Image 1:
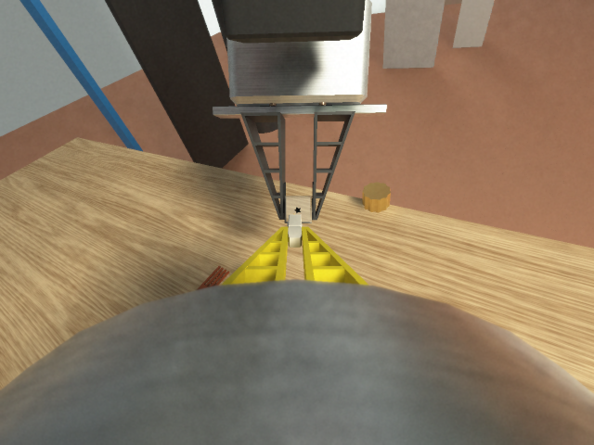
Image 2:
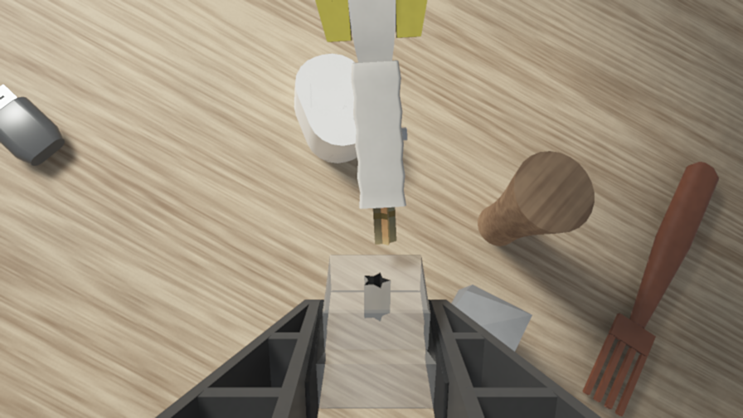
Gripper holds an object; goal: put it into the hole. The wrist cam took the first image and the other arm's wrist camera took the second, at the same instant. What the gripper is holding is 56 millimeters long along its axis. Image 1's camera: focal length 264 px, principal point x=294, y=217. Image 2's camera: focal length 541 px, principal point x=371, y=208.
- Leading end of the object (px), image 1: x=294, y=216
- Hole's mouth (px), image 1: x=297, y=210
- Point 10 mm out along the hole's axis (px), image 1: x=296, y=210
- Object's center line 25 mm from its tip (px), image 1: x=294, y=225
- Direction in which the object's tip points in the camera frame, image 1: [0.00, -0.26, 0.97]
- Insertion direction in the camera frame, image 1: [0.06, -0.06, 1.00]
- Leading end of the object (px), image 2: x=384, y=242
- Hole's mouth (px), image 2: x=376, y=280
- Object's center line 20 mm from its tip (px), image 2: x=379, y=137
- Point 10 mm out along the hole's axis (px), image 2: x=376, y=234
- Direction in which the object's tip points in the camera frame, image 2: [0.06, 0.96, 0.28]
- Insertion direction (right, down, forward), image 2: [0.00, 0.88, 0.47]
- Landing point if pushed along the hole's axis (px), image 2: x=384, y=267
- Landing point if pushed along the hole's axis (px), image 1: x=295, y=215
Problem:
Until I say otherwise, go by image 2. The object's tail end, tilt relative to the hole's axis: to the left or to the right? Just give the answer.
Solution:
Left
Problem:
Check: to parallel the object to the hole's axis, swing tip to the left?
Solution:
Yes
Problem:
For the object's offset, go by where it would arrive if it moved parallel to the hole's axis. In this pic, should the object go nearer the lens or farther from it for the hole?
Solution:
Nearer
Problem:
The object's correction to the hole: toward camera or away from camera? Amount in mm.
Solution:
Toward camera, 4.2 mm.
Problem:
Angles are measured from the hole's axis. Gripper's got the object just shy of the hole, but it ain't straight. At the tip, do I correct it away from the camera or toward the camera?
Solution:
Away
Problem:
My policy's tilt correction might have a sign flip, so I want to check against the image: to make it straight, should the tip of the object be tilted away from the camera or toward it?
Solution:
The tip should be tilted away from the camera.
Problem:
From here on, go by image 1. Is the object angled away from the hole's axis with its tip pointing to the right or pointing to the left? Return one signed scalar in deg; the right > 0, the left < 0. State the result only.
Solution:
-3
